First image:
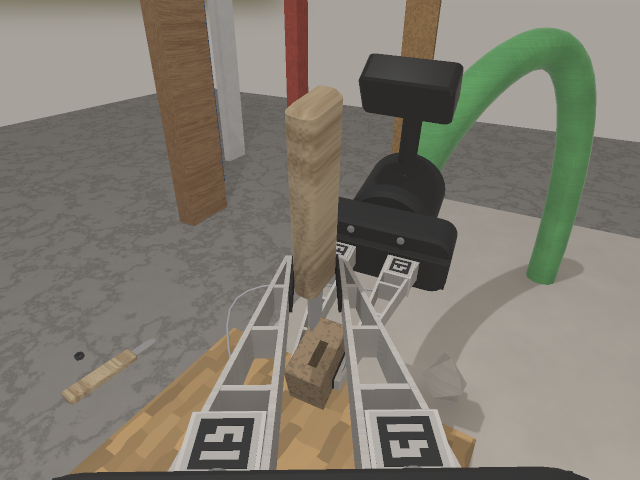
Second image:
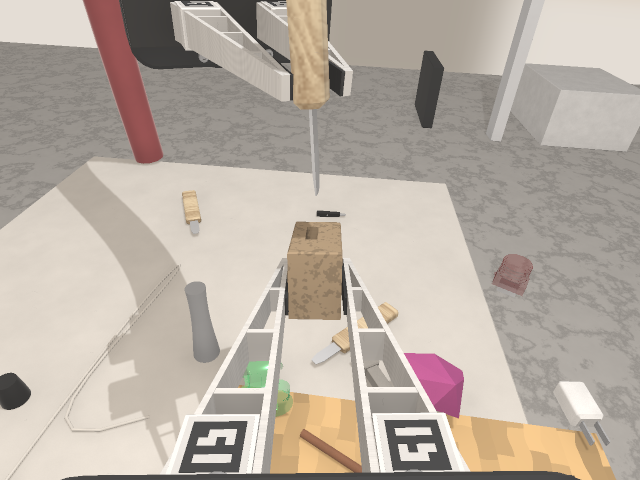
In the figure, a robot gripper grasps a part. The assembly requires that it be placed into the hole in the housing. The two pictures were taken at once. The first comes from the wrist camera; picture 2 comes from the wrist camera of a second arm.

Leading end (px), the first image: (315, 326)
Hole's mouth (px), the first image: (318, 353)
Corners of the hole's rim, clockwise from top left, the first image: (320, 340), (328, 343), (316, 368), (307, 364)
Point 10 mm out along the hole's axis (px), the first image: (316, 342)
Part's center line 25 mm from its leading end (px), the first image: (315, 291)
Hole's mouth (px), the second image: (312, 233)
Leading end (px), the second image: (317, 193)
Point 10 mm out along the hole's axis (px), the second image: (312, 208)
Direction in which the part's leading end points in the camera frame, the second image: [0.04, 0.92, 0.40]
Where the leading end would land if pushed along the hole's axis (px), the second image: (317, 236)
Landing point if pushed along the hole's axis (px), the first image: (318, 345)
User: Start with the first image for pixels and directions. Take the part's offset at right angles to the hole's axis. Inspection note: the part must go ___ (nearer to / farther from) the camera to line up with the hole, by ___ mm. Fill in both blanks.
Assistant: Nearer to, 5 mm
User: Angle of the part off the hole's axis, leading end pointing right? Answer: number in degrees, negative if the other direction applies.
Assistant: -4.4
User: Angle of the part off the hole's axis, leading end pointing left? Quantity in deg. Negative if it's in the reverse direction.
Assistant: 4.4
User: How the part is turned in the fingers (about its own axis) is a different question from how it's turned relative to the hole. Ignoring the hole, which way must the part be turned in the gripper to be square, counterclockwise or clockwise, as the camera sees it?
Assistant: It must be turned counterclockwise in the gripper.
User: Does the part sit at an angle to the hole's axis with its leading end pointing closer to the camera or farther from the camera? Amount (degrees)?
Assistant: 1.2° closer
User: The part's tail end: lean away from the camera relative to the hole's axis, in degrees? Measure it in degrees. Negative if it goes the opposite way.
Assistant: 1.2
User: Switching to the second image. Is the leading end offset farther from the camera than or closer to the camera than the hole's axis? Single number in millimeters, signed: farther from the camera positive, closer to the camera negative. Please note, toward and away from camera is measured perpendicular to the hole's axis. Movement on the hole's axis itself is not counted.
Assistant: -4
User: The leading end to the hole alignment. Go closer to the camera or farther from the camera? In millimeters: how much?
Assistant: 4 mm farther
